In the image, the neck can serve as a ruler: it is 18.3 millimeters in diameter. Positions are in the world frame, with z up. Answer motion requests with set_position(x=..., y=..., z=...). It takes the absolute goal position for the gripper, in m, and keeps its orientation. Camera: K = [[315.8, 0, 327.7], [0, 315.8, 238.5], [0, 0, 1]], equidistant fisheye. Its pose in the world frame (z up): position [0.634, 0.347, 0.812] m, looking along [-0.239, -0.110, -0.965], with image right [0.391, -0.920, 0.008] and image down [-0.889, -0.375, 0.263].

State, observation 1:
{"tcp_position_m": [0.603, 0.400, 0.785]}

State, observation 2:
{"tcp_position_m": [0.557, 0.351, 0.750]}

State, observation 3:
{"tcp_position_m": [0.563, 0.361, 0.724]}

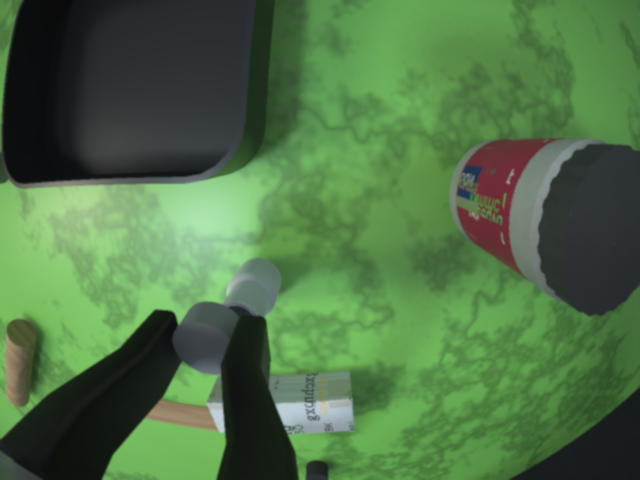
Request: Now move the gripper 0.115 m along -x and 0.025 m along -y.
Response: set_position(x=0.448, y=0.336, z=0.724)
